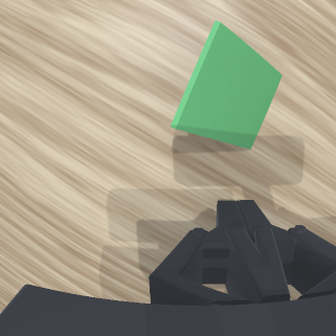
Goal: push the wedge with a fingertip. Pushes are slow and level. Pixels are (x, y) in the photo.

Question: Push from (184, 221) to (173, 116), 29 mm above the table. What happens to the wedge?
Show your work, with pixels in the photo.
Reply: In the photo, it goes mostly up.
The center of mass is at (222, 90). Projected to the push's height, it's at (226, 89).
The push's line passes left of the center of mass.
Pushing up, left of the center of mass, turns it clockwise.
Answer: It slides, and turns clockwise by about 25° (seen from above).
